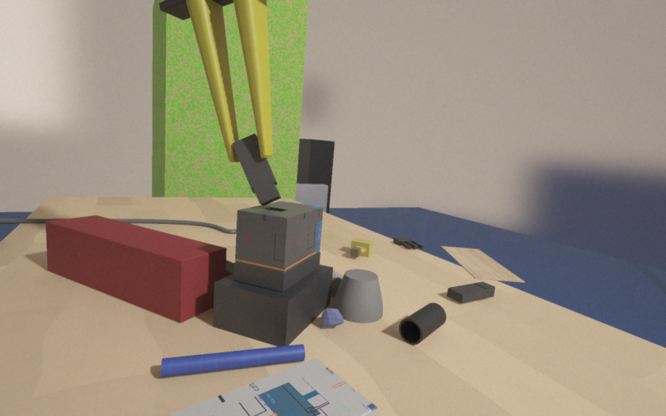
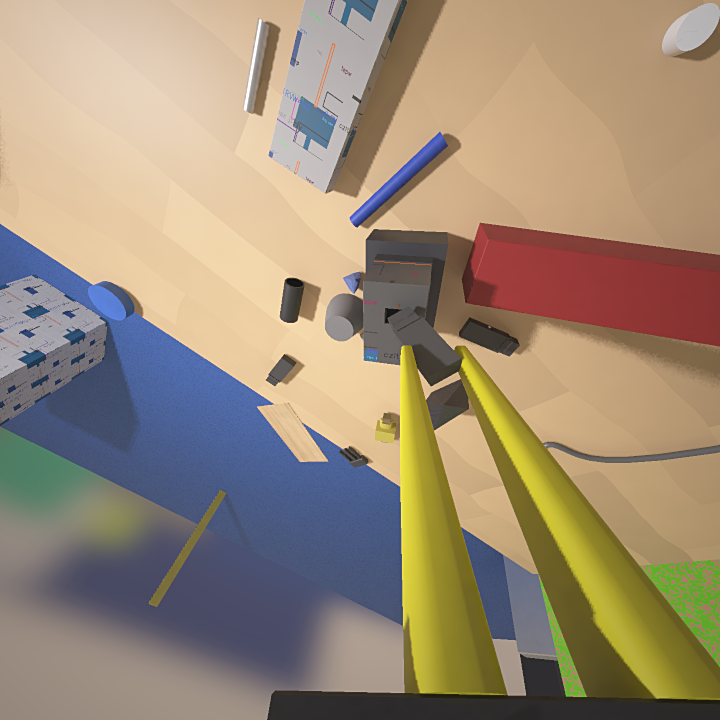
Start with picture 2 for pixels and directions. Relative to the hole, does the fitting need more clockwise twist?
Yes.
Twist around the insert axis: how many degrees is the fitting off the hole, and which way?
22°, counterclockwise
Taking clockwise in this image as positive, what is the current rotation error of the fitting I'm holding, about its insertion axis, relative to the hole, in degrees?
-22°
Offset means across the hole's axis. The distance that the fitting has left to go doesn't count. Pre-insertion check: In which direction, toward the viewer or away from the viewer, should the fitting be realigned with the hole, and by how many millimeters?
Away from the viewer, 3 mm
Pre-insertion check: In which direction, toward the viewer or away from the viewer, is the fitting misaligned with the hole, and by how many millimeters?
Toward the viewer, 3 mm
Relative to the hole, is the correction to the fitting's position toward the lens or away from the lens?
Away from the lens
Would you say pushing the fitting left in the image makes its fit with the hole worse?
No
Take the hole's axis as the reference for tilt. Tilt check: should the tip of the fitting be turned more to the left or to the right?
right
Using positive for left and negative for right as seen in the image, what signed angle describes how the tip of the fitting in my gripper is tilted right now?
33°
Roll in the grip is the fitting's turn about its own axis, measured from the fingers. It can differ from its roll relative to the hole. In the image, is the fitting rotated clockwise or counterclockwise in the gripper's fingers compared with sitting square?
counterclockwise
